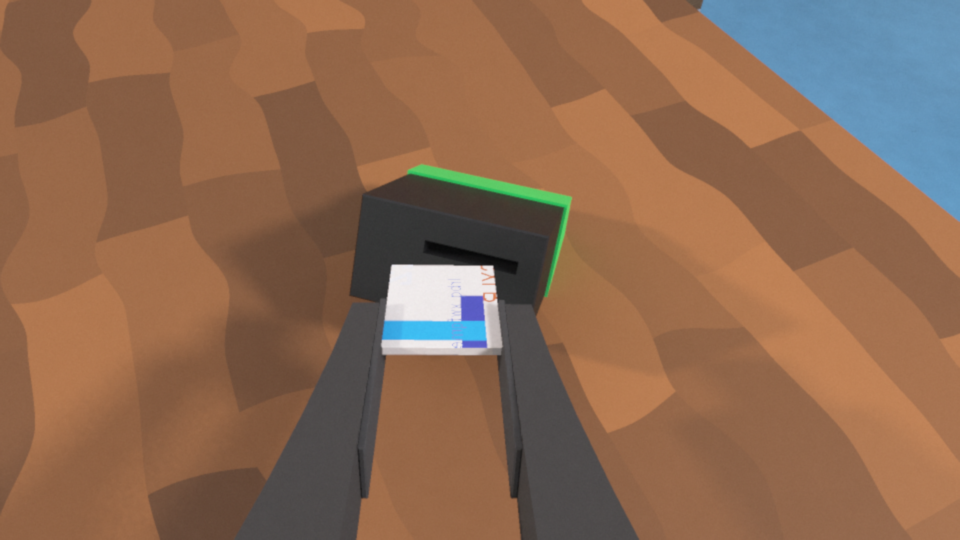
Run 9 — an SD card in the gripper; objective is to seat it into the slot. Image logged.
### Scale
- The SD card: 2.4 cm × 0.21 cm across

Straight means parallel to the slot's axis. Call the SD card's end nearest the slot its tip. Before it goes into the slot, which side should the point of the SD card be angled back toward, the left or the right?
It should be angled back toward the right.
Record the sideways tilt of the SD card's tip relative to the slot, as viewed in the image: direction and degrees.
Left, 14°
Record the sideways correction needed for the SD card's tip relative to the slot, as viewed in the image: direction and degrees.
Right, 14°
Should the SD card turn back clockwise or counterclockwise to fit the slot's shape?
clockwise
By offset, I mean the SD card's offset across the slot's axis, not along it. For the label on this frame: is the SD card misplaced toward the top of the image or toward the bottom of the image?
Top
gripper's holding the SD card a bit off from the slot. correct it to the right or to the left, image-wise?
to the right
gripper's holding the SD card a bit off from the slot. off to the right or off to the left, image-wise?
to the left
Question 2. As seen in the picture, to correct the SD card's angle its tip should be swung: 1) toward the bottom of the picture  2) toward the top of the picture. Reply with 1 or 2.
1
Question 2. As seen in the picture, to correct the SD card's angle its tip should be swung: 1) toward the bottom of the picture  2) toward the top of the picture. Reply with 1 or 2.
1
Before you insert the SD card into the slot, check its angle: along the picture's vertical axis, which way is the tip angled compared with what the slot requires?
Up
